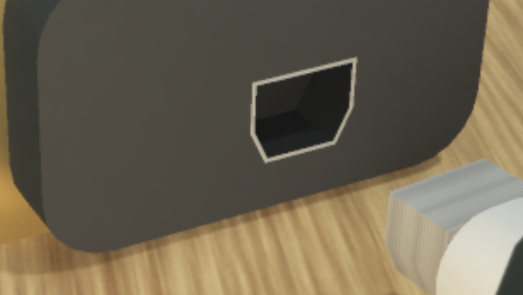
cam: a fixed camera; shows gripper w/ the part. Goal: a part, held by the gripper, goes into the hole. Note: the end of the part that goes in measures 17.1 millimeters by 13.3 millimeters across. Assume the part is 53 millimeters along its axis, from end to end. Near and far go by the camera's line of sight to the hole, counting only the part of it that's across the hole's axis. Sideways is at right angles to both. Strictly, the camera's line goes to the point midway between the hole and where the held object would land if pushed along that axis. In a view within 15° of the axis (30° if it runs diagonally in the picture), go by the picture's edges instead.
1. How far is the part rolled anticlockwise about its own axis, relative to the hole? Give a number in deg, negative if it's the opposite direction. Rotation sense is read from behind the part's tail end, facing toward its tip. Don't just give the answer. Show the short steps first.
Across its tip, its midline runs from (426, 255) to (437, 173)
Matched to the hole, that would run from (427, 255) to (436, 174)
So it's rolled about 1° clockwise
Final answer: -1

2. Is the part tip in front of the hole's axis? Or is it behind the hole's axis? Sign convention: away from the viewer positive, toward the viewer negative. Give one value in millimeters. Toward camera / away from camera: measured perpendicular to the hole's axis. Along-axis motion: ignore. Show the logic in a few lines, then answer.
Tip at (431, 215), hole at (302, 112)
Gap along the axis ≈ 34.6 mm
Pushed straight in, it lands at (299, 106)
Its miss has a component of 6.8 px toward the viewer
Scale that way ≈ 4.73 px/mm
Offset = 6.8 / 4.73 = 1.4 mm
Final answer: -1.4

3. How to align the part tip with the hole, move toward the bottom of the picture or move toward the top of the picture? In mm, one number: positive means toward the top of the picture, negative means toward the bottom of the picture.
-0.3

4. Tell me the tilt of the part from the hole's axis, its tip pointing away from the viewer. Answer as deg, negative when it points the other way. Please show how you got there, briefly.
If it were straight, the part would be seen about 49° from end-on
It's seen about 54° from end-on
Its tail end leans 54 - 49 = 5° away from the viewer, so its tip points toward the viewer
Final answer: -5

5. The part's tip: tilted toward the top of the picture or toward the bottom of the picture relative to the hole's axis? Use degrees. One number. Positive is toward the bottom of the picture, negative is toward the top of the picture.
4

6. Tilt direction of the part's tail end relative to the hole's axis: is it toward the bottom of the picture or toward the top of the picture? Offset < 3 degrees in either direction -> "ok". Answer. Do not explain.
Up

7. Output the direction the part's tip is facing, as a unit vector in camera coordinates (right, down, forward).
[-0.53, -0.42, 0.73]

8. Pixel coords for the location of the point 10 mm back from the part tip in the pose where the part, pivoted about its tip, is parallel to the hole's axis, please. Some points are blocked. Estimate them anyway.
(476, 252)

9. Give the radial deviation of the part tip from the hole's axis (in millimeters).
1.5 mm
